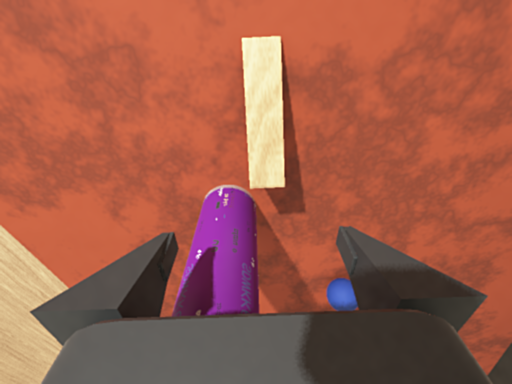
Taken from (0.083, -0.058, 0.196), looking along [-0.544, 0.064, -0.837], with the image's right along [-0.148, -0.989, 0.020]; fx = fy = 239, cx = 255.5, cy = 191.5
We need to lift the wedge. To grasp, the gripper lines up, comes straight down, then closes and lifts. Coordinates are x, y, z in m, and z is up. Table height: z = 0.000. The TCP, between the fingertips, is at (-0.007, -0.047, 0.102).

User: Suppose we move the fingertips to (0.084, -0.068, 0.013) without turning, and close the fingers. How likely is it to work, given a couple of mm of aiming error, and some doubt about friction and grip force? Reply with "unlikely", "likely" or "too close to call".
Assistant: unlikely

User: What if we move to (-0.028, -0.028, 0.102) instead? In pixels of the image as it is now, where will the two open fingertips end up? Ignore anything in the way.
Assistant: (157, 269) and (302, 264)

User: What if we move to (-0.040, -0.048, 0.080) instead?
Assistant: (201, 251) and (326, 247)

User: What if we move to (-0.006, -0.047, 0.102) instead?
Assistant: (176, 239) and (337, 233)
